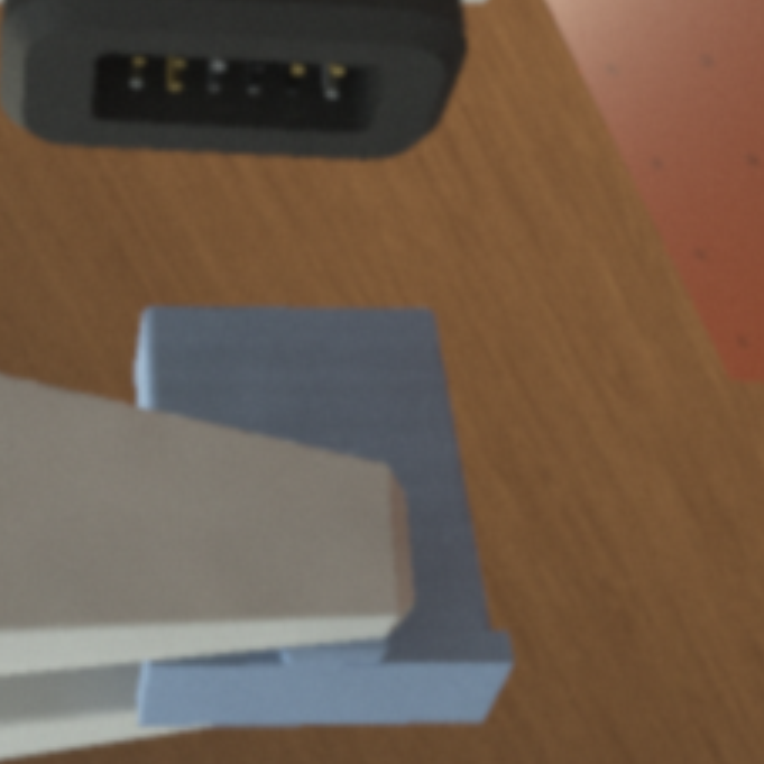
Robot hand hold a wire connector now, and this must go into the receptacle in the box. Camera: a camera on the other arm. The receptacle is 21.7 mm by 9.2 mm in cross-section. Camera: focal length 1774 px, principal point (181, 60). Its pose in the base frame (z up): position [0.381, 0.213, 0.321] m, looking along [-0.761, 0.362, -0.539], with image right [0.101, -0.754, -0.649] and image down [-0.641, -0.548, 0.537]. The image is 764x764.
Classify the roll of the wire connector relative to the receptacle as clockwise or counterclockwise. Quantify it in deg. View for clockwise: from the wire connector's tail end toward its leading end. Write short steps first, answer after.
Across its leading end, its midline runs from (139, 337) to (424, 339)
Matched to the receptacle, that would run from (139, 337) to (424, 339)
So it's rolled about 0°
=> 0°
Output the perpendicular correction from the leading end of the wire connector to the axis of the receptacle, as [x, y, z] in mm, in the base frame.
[6.5, 2.5, 3.0]
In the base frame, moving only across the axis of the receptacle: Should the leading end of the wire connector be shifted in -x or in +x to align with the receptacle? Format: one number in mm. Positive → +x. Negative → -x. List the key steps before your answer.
Move right ≈ -2.9 mm, along [0.15, -0.75, -0.64]
Move away from the camera ≈ -7.0 mm, along [-0.98, -0.06, -0.17]
x: -2.9 × 0.15 + -7.0 × -0.98 = 6.4 mm
=> 6.4
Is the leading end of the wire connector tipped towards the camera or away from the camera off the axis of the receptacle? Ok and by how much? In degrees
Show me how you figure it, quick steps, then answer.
If it were straight, the wire connector would be seen about 64° from end-on
It's seen about 57° from end-on
Its tail end leans 64 - 57 = 7° towards the camera, so its leading end points away from the camera
=> Away, 7°
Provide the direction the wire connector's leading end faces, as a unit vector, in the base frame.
[-0.05, 0.69, -0.72]
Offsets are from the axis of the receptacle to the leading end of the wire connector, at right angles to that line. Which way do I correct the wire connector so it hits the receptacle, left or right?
left
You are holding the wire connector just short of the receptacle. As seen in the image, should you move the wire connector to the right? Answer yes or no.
No
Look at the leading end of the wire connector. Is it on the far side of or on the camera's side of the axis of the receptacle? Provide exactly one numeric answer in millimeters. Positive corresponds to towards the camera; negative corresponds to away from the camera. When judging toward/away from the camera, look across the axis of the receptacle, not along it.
-7.0
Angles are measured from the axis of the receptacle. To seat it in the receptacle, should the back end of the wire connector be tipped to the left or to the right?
left
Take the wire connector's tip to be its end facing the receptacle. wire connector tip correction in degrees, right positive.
3
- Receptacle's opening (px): (236, 94)
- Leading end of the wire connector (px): (283, 338)
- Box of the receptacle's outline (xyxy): [89, 51, 391, 134]
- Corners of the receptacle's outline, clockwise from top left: (95, 51), (391, 67), (368, 134), (89, 120)
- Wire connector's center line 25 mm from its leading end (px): (319, 671)
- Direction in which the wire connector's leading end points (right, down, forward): [-0.05, -0.74, 0.68]
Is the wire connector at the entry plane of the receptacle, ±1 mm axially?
No
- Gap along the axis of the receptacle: 16.8 mm
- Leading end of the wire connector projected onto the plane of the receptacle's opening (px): (275, 143)
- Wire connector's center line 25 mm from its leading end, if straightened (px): (297, 689)
